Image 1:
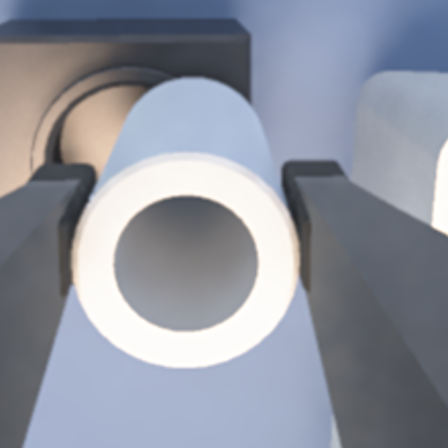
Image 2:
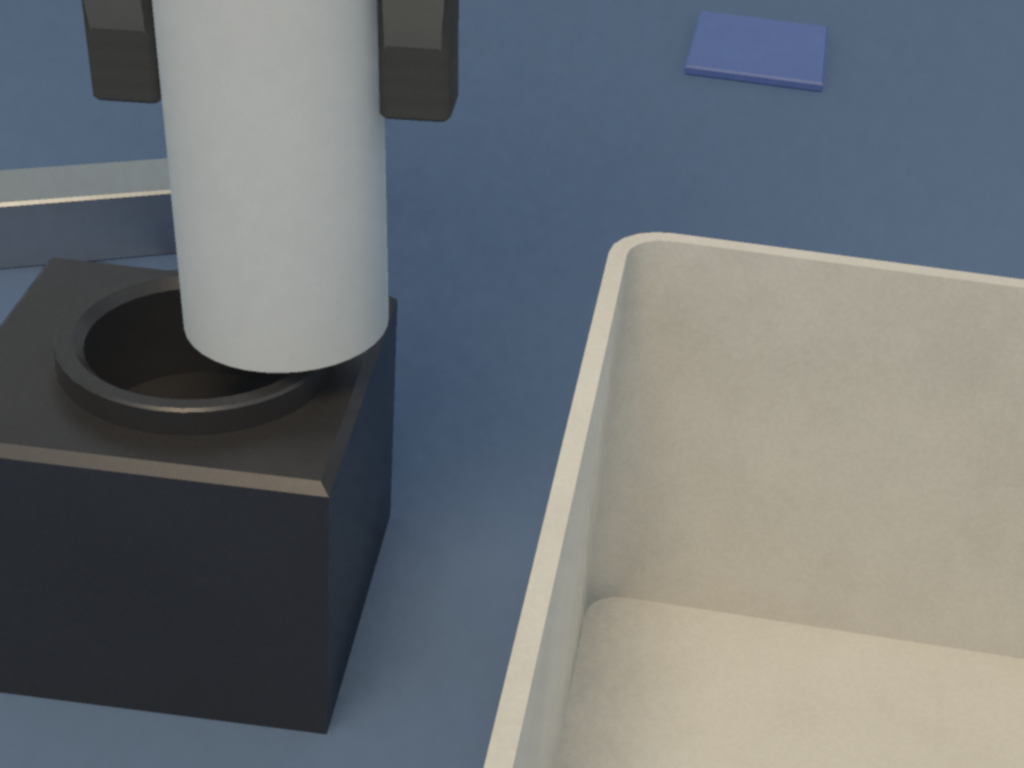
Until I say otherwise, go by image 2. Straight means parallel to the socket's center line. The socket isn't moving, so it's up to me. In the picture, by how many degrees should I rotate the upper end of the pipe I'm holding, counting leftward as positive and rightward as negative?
-2°
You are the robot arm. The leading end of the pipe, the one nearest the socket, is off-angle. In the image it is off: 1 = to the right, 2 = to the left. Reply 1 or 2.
1
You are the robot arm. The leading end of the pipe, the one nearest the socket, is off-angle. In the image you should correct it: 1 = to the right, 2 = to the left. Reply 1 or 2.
2
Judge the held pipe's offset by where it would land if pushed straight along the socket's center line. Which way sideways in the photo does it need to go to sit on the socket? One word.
left
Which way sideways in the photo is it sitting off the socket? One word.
right
